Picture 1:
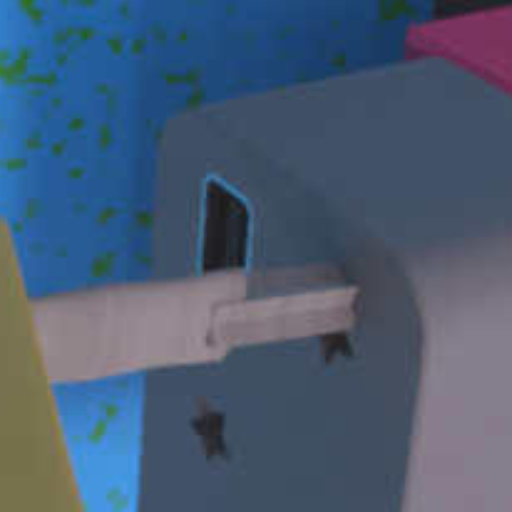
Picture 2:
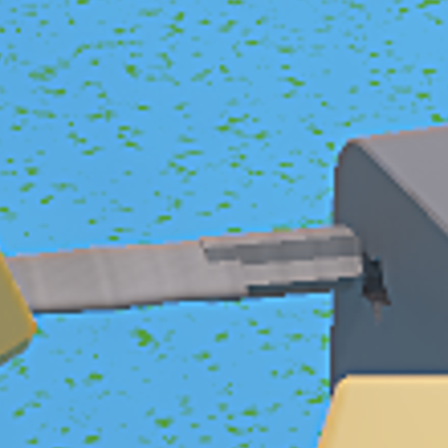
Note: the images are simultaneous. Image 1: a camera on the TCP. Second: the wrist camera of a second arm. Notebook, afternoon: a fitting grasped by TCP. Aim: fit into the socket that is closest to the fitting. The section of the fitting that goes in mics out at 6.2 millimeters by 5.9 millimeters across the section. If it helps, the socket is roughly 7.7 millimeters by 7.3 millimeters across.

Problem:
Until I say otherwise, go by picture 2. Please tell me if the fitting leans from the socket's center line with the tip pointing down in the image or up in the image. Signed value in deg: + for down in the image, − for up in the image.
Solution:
4
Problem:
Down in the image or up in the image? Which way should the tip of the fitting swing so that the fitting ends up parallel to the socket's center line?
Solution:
up
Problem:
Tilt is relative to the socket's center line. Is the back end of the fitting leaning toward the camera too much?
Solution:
No
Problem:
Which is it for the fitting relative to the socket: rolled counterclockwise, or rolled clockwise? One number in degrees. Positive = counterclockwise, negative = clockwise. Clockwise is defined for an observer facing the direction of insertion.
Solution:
-8
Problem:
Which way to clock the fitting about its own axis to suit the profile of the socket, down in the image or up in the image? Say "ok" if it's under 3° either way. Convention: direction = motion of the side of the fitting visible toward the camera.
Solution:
up
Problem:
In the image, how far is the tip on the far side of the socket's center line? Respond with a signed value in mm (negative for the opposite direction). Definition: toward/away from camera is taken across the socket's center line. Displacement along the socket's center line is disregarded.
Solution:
2.6
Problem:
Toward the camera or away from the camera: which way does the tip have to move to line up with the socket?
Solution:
toward
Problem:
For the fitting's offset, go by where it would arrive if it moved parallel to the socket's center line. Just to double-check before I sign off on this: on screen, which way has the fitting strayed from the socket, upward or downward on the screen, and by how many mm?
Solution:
Upward, 3.0 mm
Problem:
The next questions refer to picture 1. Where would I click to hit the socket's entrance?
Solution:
[330, 327]
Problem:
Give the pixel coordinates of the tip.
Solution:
[339, 298]
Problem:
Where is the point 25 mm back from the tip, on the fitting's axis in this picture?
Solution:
[89, 333]
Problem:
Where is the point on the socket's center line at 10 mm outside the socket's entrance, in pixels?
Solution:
[233, 353]
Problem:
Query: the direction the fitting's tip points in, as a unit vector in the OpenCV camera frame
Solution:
[0.89, -0.12, 0.44]
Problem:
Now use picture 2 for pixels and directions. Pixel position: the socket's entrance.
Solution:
[374, 285]
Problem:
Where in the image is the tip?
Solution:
[355, 256]
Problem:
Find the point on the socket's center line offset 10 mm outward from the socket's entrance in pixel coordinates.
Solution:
[275, 301]
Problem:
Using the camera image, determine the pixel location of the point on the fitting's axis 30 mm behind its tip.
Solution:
[40, 284]
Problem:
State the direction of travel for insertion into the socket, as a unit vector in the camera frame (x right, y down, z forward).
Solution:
[0.92, -0.20, 0.34]
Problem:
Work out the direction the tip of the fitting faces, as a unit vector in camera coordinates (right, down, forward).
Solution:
[0.96, -0.13, 0.25]
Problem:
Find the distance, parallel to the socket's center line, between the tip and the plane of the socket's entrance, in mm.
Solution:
0.4 mm
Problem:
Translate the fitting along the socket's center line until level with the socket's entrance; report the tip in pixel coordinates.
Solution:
[360, 255]
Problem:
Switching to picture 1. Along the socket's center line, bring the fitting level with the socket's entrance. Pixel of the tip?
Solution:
[343, 297]
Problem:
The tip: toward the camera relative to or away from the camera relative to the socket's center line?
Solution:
toward
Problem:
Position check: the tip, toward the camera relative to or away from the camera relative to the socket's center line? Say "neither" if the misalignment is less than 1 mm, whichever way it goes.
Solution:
toward
